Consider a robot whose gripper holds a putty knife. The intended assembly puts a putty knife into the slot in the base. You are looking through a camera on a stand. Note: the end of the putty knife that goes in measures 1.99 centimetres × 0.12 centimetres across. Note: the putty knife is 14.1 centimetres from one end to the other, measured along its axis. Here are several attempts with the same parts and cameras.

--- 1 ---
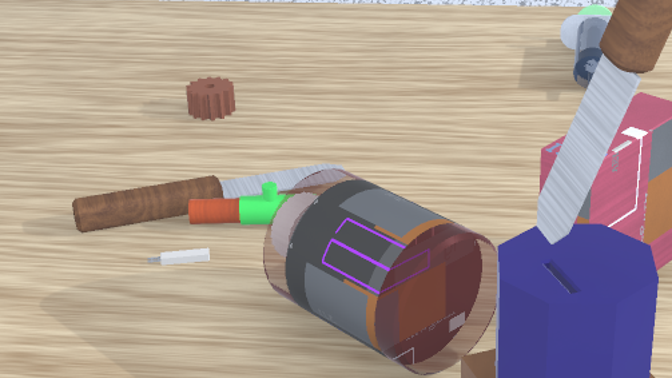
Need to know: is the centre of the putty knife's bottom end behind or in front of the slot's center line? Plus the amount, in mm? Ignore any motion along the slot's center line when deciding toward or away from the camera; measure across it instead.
3.4 mm in front

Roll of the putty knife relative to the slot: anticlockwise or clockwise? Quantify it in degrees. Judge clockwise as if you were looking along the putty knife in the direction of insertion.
4 deg anticlockwise

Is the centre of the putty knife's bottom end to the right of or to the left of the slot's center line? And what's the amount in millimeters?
6.0 mm left
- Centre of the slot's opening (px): (560, 275)
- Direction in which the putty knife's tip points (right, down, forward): [-0.30, 0.80, 0.53]

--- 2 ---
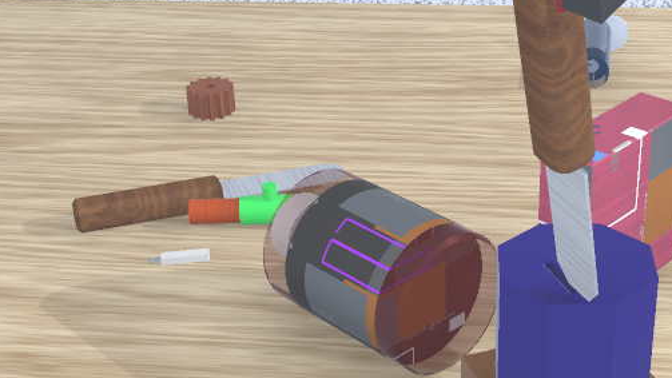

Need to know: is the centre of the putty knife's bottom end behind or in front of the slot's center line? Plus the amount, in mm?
12.4 mm in front

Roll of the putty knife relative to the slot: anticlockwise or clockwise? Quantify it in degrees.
11 deg anticlockwise

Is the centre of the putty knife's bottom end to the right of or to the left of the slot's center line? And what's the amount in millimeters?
6.5 mm right
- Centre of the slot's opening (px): (560, 275)
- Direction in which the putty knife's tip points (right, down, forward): [0.19, 0.63, 0.76]

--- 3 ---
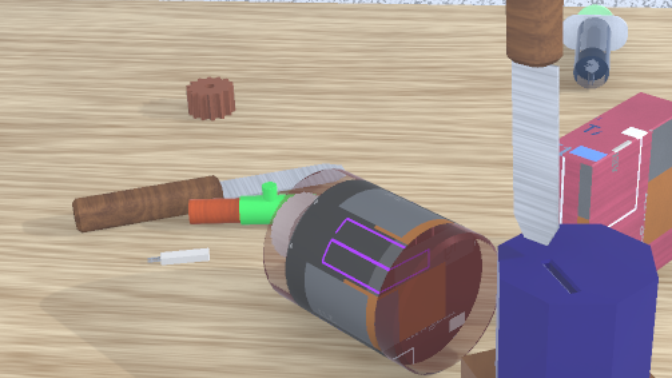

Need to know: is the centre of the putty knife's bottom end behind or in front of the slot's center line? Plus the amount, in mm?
16.7 mm behind

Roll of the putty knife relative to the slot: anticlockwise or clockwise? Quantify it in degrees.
23 deg anticlockwise

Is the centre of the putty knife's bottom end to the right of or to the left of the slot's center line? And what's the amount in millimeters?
8.9 mm left
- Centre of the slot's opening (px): (560, 275)
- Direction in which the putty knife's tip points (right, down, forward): [0.06, 0.89, 0.44]

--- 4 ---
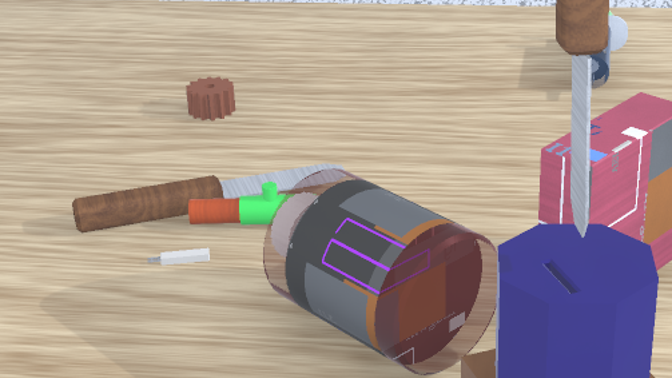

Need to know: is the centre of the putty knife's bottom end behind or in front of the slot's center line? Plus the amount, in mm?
10.9 mm behind

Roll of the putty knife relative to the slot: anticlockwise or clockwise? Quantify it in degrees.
13 deg clockwise

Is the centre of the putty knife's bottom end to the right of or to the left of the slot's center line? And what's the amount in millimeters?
5.5 mm right
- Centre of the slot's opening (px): (560, 275)
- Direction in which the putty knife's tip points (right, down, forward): [0.06, 0.87, 0.49]

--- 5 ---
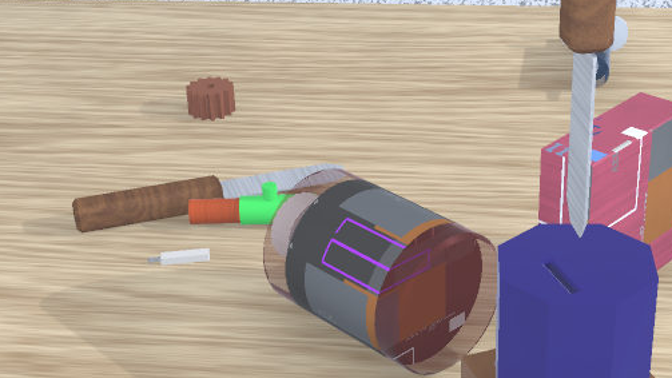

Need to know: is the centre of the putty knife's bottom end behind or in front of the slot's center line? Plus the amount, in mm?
2.0 mm behind

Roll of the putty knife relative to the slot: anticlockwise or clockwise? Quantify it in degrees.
10 deg clockwise

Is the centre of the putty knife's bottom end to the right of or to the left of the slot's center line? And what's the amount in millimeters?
4.3 mm right
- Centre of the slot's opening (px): (560, 275)
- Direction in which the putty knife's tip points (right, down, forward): [0.03, 0.86, 0.52]

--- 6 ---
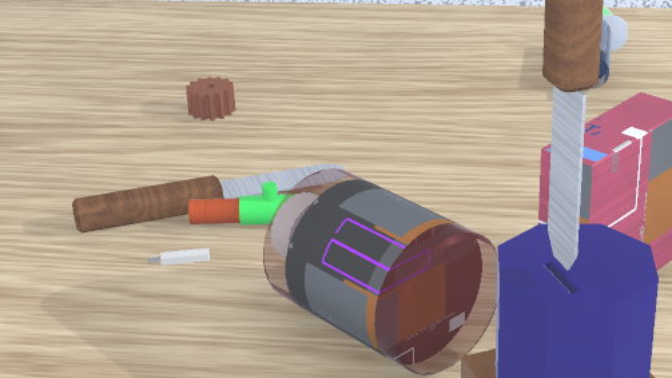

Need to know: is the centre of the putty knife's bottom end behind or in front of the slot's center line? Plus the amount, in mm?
0.0 mm

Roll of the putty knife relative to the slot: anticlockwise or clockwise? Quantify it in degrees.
0 deg

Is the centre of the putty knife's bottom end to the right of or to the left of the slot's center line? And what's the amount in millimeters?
0.0 mm
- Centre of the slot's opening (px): (560, 275)
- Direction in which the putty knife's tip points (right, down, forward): [0.03, 0.86, 0.52]

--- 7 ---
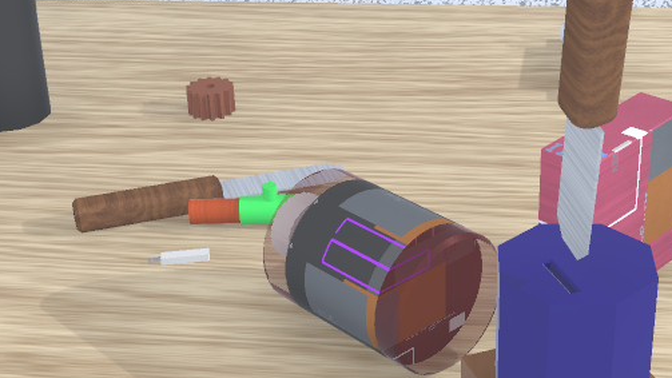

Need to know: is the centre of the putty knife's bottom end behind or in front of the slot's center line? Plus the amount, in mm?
1.6 mm behind

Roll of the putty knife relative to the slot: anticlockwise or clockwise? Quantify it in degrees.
2 deg anticlockwise

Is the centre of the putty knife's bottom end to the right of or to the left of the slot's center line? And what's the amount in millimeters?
2.9 mm right
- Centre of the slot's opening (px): (560, 275)
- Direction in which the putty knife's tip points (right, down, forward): [0.05, 0.62, 0.78]

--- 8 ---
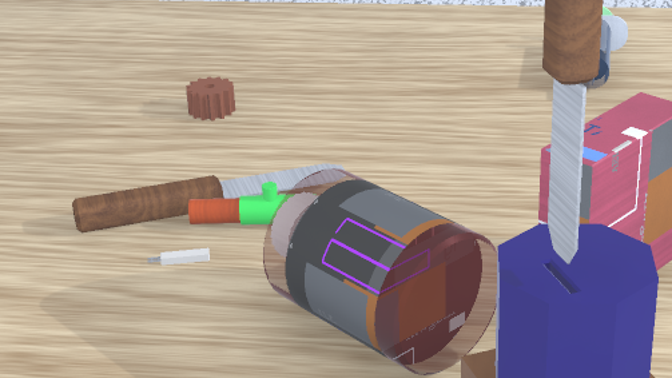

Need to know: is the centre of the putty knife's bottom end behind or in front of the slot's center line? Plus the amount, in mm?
0.0 mm

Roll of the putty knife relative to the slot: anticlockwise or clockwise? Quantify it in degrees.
0 deg

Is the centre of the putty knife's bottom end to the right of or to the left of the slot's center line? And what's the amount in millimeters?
0.1 mm left
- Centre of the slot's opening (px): (560, 275)
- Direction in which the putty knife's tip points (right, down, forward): [0.03, 0.86, 0.51]
